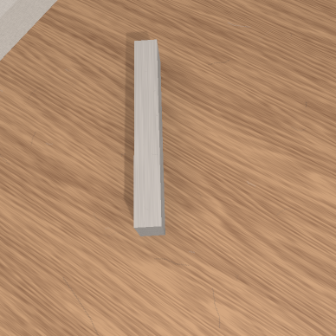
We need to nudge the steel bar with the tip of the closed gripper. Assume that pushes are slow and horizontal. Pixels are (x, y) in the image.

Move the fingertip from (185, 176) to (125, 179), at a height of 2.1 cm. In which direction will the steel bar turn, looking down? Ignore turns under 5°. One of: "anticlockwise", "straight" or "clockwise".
clockwise
